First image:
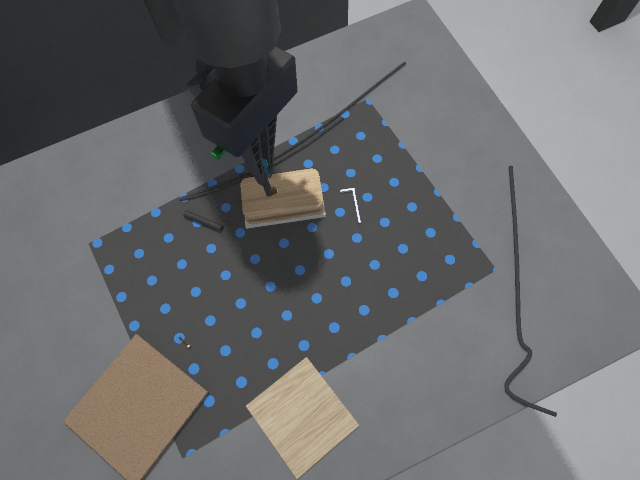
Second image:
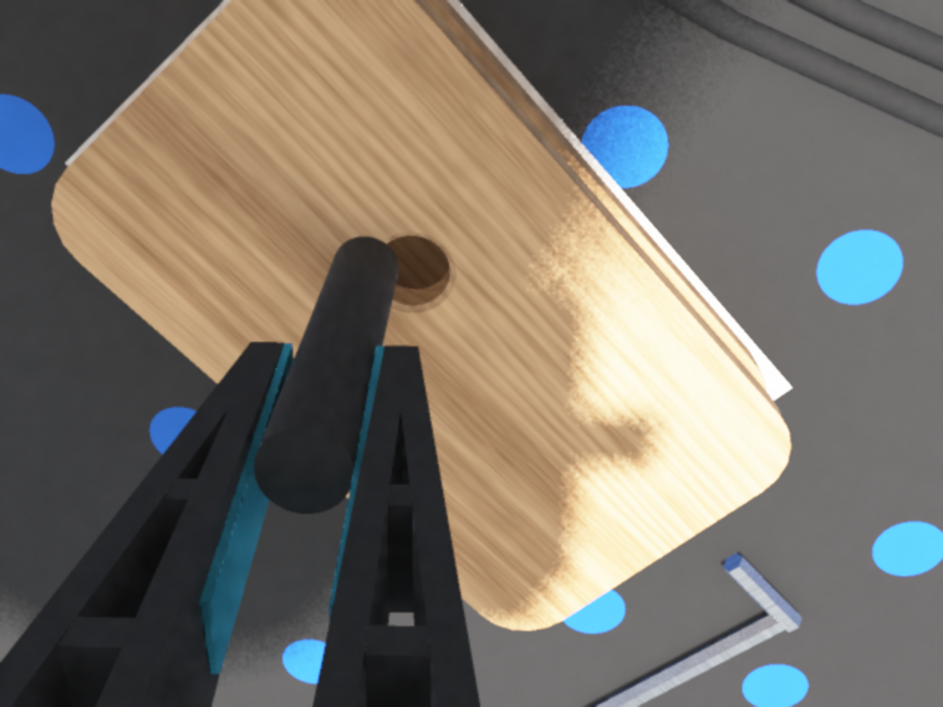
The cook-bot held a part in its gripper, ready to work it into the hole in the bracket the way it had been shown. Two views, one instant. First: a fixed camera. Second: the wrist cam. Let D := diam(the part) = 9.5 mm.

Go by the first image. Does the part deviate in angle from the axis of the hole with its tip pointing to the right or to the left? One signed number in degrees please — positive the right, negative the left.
3

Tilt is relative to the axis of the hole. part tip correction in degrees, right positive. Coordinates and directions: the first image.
-3

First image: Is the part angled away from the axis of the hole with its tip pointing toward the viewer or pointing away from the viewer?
toward

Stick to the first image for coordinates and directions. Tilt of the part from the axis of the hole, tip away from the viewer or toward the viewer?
toward

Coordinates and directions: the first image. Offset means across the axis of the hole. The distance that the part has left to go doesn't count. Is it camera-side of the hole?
Yes.

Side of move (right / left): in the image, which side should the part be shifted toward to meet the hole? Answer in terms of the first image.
Right

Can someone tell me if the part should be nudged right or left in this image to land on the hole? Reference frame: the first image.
It should be nudged right.
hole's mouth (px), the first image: (272, 190)
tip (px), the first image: (269, 193)
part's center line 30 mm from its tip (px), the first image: (264, 180)
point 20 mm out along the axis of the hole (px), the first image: (270, 182)
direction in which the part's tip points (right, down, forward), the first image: [0.11, 0.45, 0.89]
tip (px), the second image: (365, 267)
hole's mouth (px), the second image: (411, 273)
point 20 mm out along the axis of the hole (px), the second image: (401, 337)
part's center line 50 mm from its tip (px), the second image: (314, 435)
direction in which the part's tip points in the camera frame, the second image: [0.01, -0.41, 0.91]
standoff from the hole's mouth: 0.0005 m
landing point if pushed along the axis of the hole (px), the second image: (366, 266)
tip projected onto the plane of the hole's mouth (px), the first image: (269, 193)
